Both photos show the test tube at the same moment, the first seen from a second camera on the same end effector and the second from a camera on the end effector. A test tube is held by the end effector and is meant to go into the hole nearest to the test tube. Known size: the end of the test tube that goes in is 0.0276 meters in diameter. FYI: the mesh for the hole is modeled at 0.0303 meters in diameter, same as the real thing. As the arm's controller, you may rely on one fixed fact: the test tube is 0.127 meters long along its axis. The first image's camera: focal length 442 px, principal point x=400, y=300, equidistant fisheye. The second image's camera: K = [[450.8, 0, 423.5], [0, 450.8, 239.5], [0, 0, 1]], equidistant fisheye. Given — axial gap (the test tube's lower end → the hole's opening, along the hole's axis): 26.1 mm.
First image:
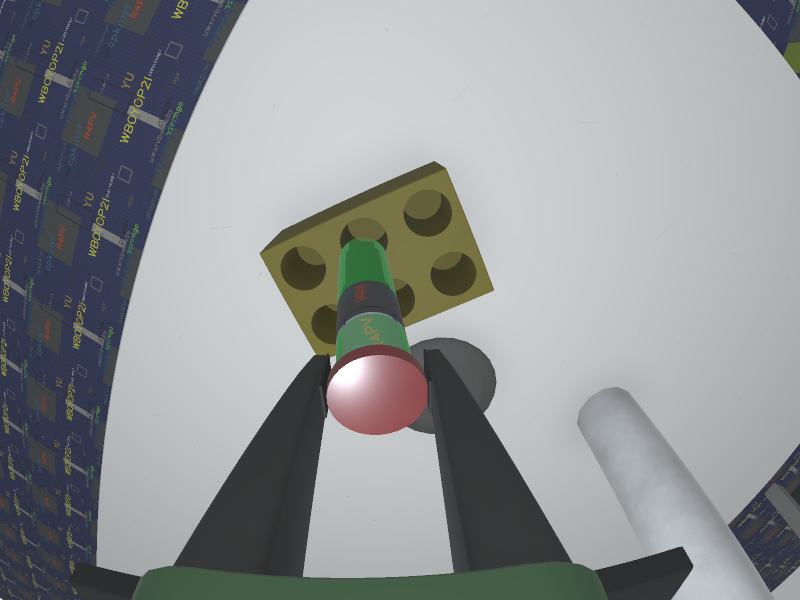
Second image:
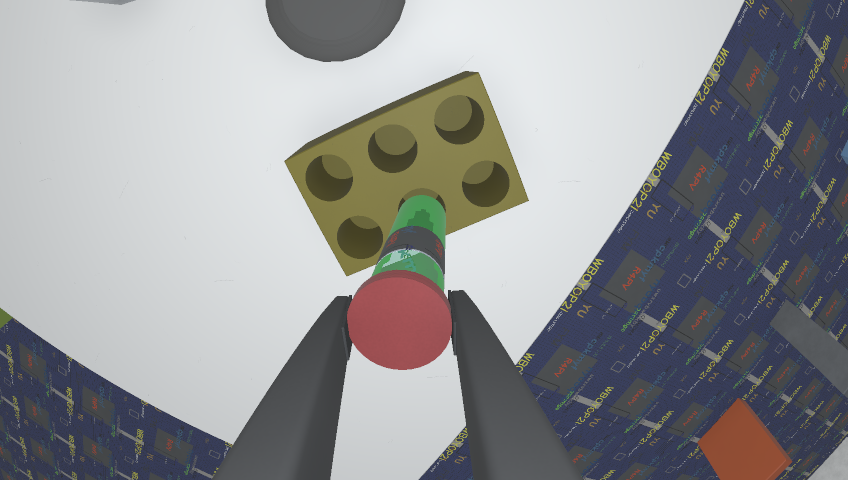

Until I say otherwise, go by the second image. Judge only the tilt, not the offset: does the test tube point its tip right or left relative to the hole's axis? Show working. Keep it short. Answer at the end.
Tip at x=421, y=218
50 mm back along its center line: x=415, y=246
If it were straight, that would be at x=424, y=253
The difference has a component of 8.2 px left
At about 2.13 px/mm, that's 8.2 / 2.13 = 3.8 mm
Its rear end leans asin(3.8 / 50) = 4° that way, so its tip points right
Answer: right
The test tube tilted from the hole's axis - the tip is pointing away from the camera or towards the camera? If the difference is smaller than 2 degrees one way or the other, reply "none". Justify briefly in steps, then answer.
Tip at x=421, y=218
50 mm back along its center line: x=415, y=246
If it were straight, that would be at x=424, y=253
The difference has a component of 7.4 px towards the camera
At about 1.96 px/mm, that's 7.4 / 1.96 = 3.8 mm
Its rear end leans asin(3.8 / 50) = 4° that way, so its tip points away from the camera
Answer: away
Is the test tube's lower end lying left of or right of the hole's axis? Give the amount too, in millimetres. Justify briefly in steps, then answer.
Tip at x=421, y=218, hole at x=421, y=211
Gap along the axis ≈ 26.1 mm
Pushed straight in, it lands at x=420, y=204
Its miss has a component of 0.4 px left
Scale that way ≈ 1.59 px/mm
Offset = 0.4 / 1.59 = 0.3 mm
Answer: left, 0.3 mm
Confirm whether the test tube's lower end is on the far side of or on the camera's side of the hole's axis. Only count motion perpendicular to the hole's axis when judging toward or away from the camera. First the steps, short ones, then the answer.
The second image: tip at x=421, y=218, hole at x=421, y=211
The first image: tip at x=362, y=259, hole at x=363, y=241
Let g be the gap along the axis, d the offset away from the second image's camera, and s the offset to the right in the second image
s ≈ -0.3 mm
In the second image it looks 3.9 mm out along the axis: 0.32 g + 0.95 d = 3.9
In the first image it looks 10.6 mm out along the axis: 0.25 g - 0.93 d + 0.27 s = 10.6
Solving: g = 25.7 mm, d = -4.6 mm
Answer: camera's side
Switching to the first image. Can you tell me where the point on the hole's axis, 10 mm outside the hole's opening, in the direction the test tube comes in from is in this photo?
x=363, y=245
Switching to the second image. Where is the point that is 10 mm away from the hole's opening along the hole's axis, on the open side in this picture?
x=422, y=216
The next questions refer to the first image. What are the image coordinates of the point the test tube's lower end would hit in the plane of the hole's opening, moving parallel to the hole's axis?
x=365, y=247
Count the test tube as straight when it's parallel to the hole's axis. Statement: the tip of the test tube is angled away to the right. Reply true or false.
false
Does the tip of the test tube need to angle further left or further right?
Further right
